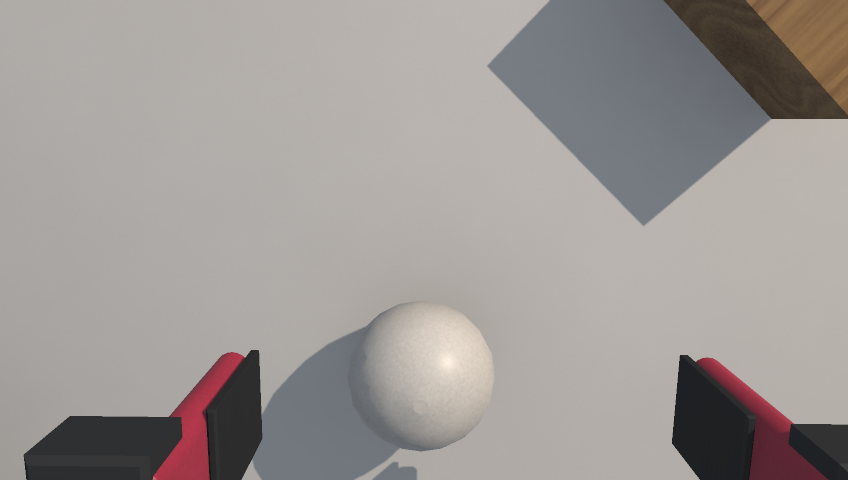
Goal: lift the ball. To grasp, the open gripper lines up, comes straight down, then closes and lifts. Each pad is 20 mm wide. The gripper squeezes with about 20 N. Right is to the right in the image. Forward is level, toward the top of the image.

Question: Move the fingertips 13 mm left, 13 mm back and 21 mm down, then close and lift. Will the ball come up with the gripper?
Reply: No.

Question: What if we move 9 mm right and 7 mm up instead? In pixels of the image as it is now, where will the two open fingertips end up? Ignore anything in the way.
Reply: (295, 410) and (733, 415)

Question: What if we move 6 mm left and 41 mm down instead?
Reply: (277, 330) and (595, 334)
